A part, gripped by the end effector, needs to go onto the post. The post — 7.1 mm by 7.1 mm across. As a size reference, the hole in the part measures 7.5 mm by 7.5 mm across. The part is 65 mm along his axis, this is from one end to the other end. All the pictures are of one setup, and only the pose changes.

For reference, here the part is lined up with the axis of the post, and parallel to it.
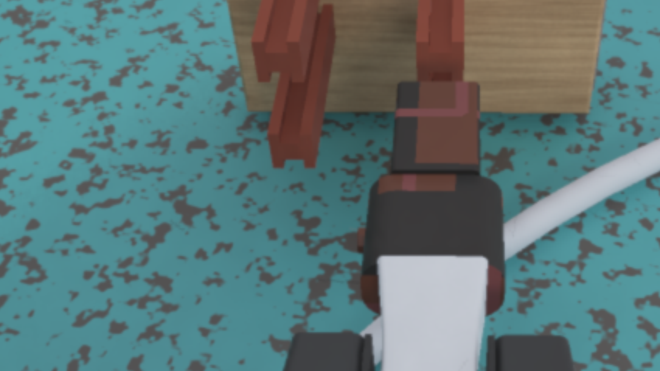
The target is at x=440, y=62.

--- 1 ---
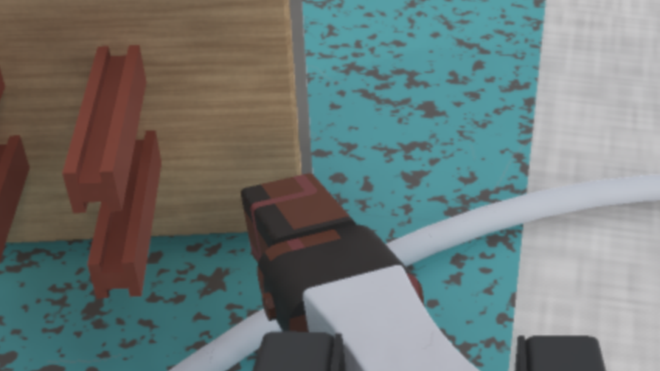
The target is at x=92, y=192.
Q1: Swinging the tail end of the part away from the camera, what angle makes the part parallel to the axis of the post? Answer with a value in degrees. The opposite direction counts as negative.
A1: 16.7
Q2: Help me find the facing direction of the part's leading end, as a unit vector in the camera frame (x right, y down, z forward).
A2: [-0.38, -0.47, 0.80]

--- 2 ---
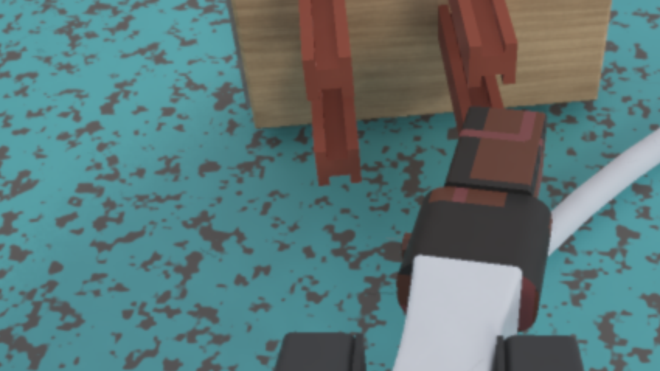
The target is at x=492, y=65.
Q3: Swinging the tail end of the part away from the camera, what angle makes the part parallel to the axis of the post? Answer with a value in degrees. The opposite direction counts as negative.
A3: 11.0
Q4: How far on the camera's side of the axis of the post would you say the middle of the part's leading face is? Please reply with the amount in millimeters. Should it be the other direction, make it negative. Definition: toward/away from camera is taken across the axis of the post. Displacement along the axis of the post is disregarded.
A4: -4
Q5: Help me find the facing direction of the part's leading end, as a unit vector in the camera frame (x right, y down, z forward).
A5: [0.20, -0.68, 0.70]

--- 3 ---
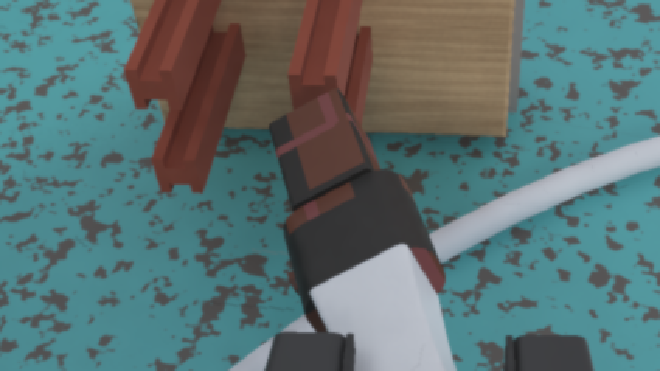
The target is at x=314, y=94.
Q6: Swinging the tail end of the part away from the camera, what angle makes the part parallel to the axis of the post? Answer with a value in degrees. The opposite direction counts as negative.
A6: 8.8
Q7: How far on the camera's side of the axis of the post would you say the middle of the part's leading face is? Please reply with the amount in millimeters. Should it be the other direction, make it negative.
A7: 1
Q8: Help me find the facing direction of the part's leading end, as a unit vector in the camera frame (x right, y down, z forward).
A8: [-0.26, -0.70, 0.66]

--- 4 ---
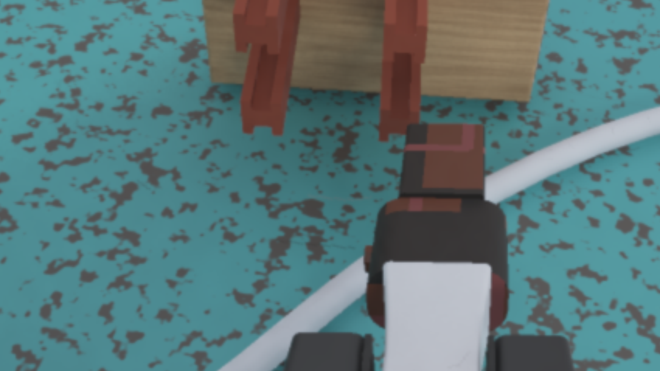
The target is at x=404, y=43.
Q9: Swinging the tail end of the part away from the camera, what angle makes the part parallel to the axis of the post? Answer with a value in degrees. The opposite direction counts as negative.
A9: 9.5
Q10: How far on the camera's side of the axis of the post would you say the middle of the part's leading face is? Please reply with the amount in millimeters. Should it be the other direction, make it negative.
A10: -1
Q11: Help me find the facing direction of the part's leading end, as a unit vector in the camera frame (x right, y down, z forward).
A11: [0.05, -0.65, 0.76]

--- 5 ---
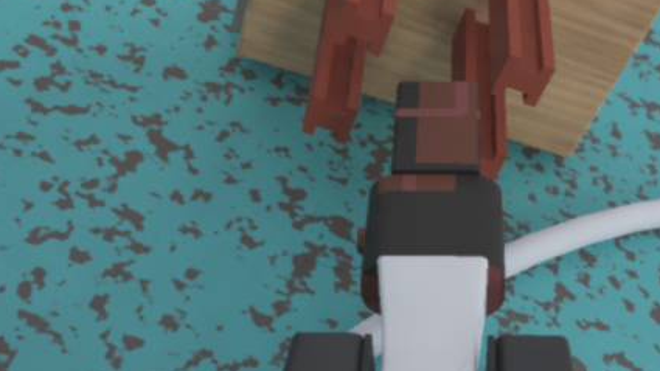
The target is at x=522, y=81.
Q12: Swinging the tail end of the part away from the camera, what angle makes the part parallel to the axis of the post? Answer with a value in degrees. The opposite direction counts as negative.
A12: 0.0
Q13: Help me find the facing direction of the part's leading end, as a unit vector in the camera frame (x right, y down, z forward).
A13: [0.04, -0.76, 0.65]

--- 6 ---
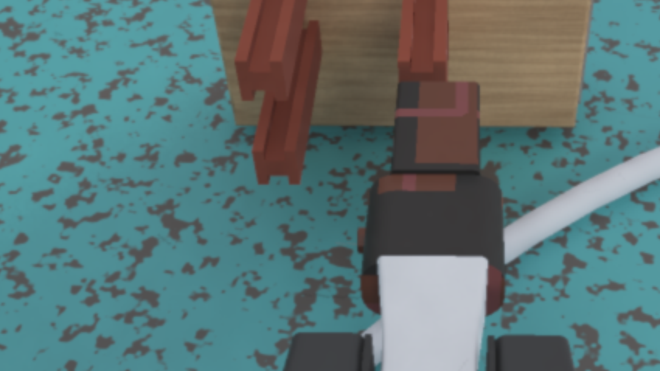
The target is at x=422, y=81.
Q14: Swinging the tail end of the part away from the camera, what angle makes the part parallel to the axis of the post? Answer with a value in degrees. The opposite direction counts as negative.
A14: 0.0
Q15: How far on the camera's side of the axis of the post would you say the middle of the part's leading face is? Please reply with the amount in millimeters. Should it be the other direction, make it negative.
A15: 3
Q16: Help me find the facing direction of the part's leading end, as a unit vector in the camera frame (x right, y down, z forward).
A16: [0.04, -0.76, 0.65]

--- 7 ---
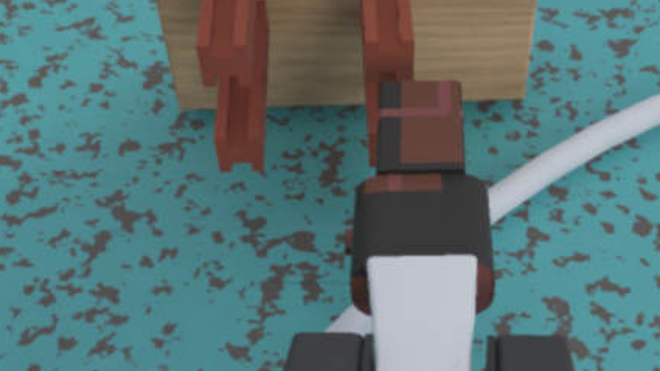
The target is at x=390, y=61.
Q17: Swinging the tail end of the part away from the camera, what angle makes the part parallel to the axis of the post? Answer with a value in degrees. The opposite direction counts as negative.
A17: 2.0
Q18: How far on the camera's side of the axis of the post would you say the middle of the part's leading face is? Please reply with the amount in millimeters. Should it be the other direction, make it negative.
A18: -1
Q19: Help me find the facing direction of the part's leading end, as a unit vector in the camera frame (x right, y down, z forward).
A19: [0.00, -0.76, 0.64]
